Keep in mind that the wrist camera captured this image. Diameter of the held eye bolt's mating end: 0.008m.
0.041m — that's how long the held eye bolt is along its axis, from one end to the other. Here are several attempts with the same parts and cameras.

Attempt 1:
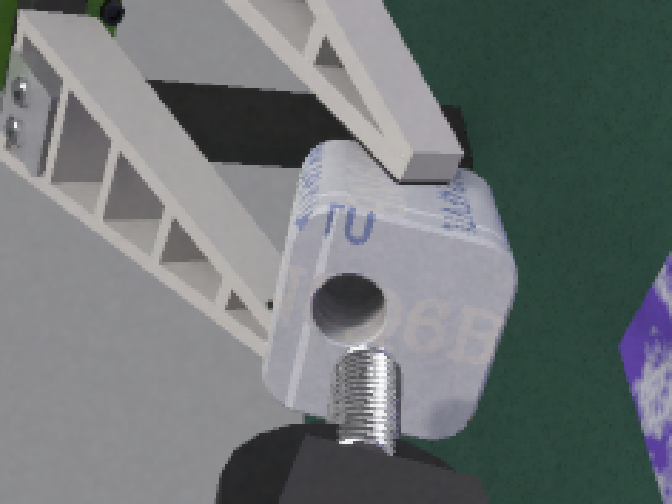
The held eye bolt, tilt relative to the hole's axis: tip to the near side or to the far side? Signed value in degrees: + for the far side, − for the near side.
-2.6

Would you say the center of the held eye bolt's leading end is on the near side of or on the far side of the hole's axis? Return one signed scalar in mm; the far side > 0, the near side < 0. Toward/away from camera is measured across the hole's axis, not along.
2.8

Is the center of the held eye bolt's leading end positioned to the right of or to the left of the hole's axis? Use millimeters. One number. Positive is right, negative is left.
2.2

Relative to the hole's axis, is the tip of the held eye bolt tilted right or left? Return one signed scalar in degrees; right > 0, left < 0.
2.5
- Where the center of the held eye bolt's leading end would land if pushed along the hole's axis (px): (367, 332)
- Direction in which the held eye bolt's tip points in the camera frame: [0.03, -0.58, 0.81]
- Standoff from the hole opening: 11.1 mm

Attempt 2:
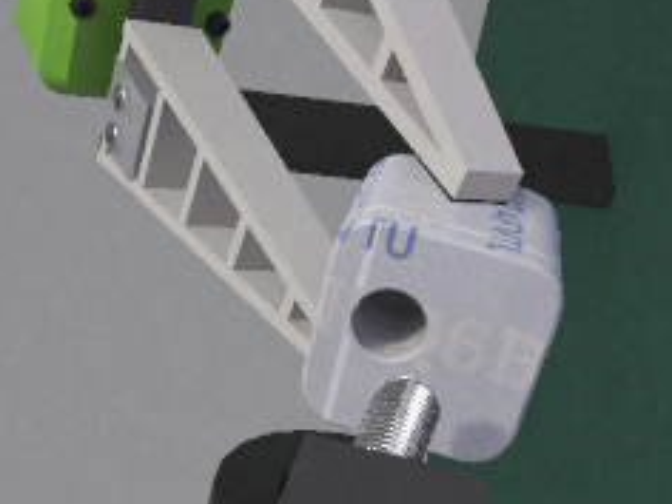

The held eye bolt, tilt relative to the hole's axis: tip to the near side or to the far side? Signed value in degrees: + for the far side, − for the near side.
2.6

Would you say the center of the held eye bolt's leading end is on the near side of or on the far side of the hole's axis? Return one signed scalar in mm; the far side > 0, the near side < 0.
5.2

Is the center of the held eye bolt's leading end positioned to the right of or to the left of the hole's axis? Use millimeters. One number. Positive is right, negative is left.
4.4

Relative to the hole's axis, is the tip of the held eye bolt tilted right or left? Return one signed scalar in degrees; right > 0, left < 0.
6.2
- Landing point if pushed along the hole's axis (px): (415, 373)
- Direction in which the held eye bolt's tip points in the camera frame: [0.21, -0.46, 0.86]
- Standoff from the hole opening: 8.6 mm

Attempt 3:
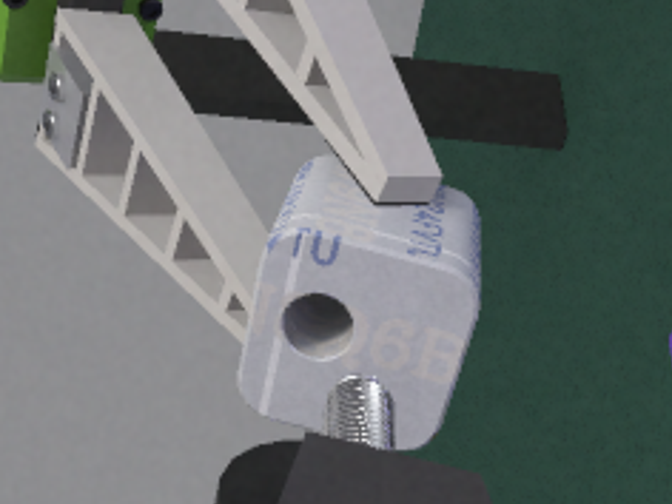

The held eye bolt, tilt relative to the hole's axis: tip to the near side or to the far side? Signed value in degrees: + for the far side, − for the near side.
6.7

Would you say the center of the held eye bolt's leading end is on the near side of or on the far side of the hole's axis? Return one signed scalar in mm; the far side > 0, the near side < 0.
0.5

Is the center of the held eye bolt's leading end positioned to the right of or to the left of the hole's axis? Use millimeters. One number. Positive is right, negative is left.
6.9

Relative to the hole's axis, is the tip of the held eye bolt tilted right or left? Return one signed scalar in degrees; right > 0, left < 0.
-2.8
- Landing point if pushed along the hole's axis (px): (371, 344)
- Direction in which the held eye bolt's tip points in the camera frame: [0.00, -0.49, 0.87]
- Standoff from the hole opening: 15.1 mm

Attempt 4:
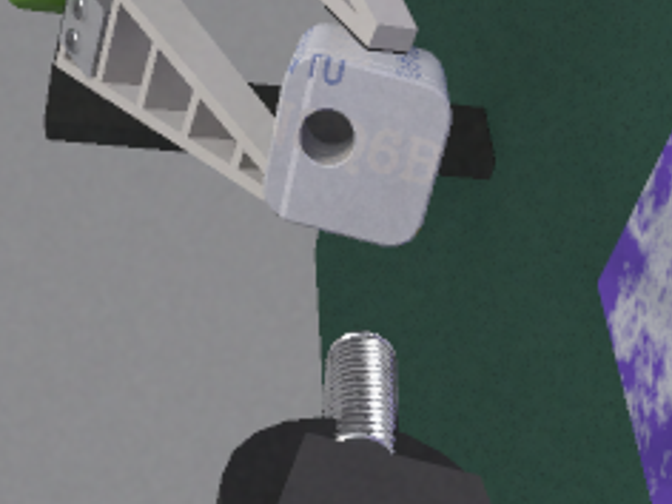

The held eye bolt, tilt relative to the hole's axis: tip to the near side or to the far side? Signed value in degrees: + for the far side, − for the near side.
-6.1

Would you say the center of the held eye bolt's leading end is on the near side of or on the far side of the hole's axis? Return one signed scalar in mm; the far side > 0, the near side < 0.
5.3

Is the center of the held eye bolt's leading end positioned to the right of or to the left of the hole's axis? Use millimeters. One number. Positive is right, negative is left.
8.5

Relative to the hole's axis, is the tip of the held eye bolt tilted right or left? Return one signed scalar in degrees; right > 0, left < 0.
-1.7
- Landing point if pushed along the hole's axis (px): (374, 179)
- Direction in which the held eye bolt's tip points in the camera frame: [0.00, -0.63, 0.78]

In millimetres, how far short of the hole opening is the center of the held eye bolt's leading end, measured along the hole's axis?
Unclear when looking along the axis: probably 55 to 74 mm. A side view would settle it.

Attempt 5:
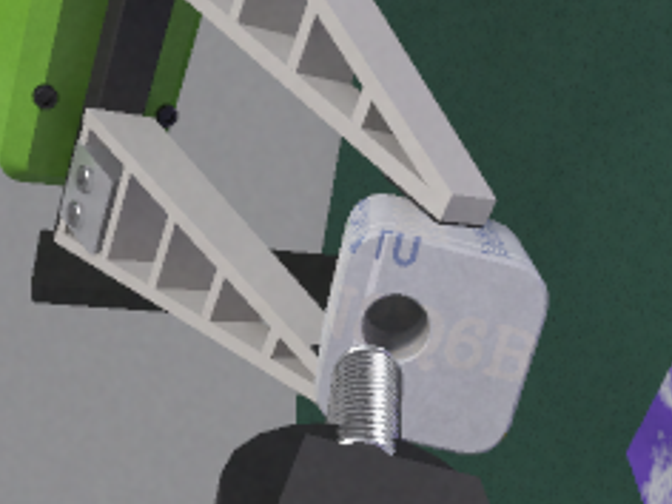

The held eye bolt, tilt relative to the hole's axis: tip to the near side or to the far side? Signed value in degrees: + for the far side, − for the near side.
-10.7

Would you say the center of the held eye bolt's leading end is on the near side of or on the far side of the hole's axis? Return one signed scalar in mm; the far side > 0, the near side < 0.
-1.3

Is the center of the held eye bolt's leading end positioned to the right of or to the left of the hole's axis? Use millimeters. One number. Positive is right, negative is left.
-3.6

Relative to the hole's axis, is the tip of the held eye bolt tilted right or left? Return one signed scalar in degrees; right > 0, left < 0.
2.8
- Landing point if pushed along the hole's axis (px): (368, 320)
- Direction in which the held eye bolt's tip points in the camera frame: [0.03, -0.58, 0.81]
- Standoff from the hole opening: 22.0 mm

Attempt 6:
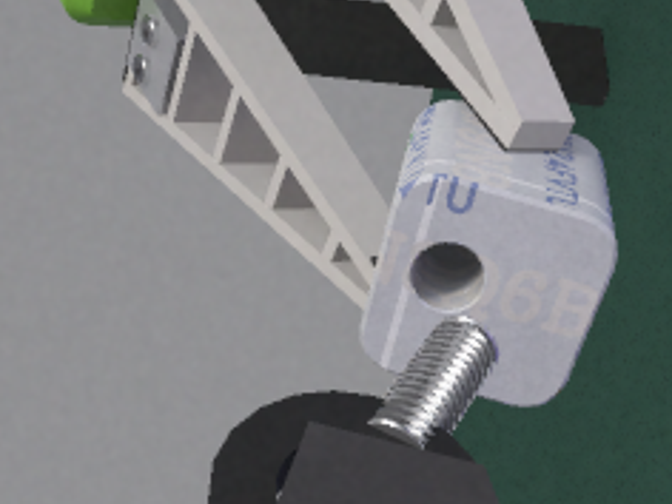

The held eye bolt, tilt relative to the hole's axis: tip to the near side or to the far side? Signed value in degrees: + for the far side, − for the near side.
-7.7

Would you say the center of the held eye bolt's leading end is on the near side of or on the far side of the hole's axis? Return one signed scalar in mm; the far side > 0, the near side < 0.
-0.8

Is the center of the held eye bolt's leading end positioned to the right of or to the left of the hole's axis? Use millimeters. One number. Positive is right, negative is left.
3.0

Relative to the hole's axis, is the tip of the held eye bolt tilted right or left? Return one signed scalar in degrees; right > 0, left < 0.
19.2
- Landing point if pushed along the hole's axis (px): (472, 274)
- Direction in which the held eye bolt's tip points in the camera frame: [0.43, -0.63, 0.65]
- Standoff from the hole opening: 17.5 mm
